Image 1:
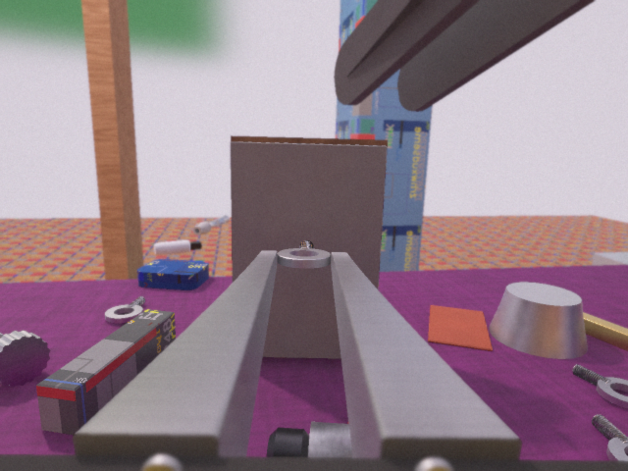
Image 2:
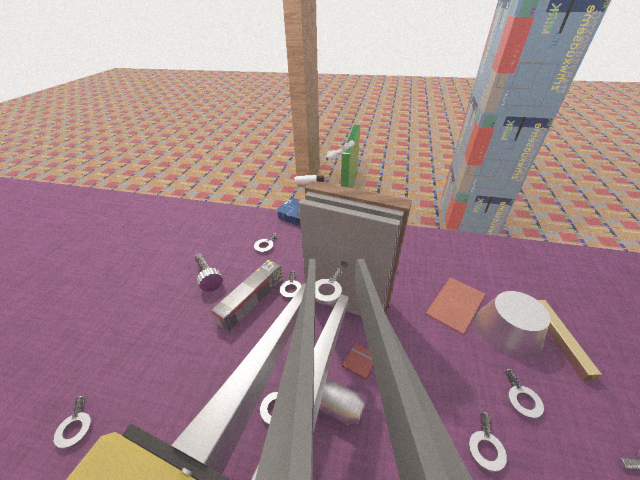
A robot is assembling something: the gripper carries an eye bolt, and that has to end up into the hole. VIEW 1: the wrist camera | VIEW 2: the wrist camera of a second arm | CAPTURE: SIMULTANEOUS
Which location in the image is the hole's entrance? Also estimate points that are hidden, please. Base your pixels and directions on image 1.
(307, 246)
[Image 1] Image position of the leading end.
(305, 246)
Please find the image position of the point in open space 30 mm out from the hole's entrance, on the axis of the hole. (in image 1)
(306, 264)
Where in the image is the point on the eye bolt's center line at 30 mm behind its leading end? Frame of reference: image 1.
(303, 260)
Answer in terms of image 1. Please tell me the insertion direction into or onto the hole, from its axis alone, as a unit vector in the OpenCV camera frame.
[0.00, -0.22, 0.98]
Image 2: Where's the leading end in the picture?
(338, 270)
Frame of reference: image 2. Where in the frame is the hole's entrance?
(344, 264)
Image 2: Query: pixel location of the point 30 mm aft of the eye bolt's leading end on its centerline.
(323, 296)
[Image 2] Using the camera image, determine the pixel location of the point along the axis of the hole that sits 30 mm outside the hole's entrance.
(330, 290)
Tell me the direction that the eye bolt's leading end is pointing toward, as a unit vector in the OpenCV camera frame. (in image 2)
[0.42, -0.57, 0.71]
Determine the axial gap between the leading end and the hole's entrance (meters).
0.0112 m
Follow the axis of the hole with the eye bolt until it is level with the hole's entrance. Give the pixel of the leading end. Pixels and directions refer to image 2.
(343, 261)
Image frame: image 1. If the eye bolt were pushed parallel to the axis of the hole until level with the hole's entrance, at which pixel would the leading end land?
(306, 241)
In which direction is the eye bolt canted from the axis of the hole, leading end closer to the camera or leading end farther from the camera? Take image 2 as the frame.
Farther
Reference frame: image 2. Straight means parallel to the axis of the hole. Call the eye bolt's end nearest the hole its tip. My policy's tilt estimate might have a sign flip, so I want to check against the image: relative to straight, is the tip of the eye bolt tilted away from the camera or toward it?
The tip is tilted away from the camera.
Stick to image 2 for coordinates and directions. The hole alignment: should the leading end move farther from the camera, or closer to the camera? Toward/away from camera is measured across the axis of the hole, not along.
Farther
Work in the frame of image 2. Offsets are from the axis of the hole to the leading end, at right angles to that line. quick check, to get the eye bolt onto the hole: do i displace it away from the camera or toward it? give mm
away from the camera, 2.7 mm
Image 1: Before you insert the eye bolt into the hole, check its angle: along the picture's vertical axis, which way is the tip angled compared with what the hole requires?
Down
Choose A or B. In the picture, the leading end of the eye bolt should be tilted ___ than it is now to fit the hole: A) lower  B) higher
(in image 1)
B
